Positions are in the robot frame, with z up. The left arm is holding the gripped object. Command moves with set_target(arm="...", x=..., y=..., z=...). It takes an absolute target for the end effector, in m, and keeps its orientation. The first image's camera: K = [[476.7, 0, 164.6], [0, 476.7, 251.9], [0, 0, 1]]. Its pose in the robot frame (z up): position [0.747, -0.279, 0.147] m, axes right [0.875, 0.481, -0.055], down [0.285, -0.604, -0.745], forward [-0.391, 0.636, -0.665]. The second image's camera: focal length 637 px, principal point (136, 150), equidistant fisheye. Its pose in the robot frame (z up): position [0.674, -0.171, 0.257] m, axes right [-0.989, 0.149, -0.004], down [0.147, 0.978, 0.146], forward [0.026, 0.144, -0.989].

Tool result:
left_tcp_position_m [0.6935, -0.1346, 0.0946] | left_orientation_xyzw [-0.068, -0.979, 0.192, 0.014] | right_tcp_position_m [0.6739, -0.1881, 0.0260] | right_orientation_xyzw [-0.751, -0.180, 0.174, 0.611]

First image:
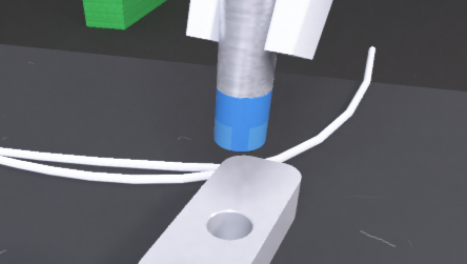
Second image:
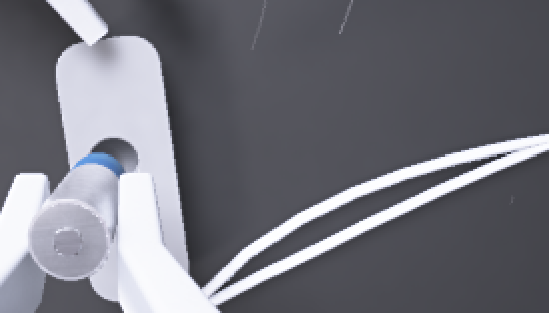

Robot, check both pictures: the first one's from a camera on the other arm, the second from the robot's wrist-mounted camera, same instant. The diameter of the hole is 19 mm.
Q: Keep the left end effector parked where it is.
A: set_target(arm="left", x=0.6935, y=-0.1346, z=0.0946)
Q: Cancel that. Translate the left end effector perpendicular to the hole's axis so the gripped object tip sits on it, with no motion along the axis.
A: set_target(arm="left", x=0.6905, y=-0.1330, z=0.0946)
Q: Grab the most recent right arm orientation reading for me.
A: [-0.751, -0.180, 0.174, 0.611]
